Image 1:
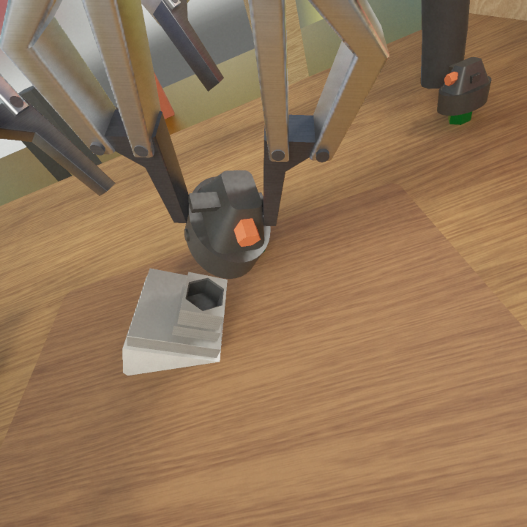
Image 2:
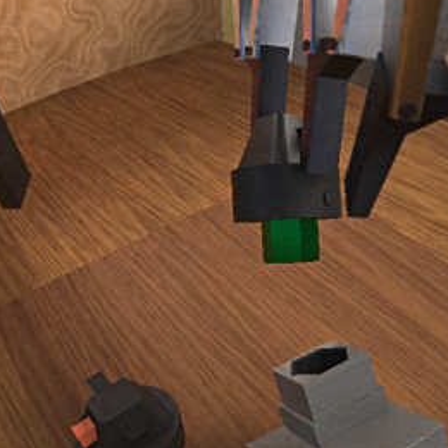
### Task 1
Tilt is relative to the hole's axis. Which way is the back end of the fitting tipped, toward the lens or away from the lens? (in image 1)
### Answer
Toward the lens
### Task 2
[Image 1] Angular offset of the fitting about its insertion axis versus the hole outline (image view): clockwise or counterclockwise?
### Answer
counterclockwise
